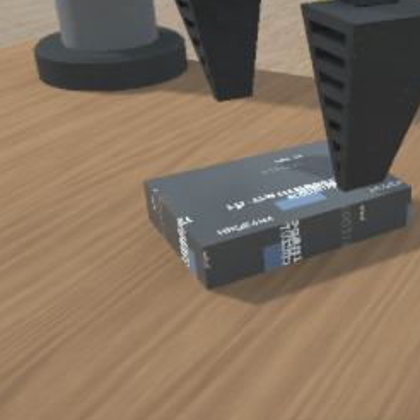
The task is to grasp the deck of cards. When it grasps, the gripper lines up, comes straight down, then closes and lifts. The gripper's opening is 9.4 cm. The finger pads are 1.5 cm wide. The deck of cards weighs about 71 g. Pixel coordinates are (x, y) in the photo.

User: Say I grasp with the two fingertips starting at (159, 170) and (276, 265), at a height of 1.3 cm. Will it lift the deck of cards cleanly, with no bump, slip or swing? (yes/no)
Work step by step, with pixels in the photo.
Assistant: Way in: clear.
The fingers overlap it by 0.4 cm from their tips.
Width at the pads: 6.1 cm
Once gripped, the pads press on it head-on.
Weight: about 71 g
Center of mass: (278, 203), 2.8 cm horizontally from the middle of where it's gripped
The pads can hold that.
Answer: yes
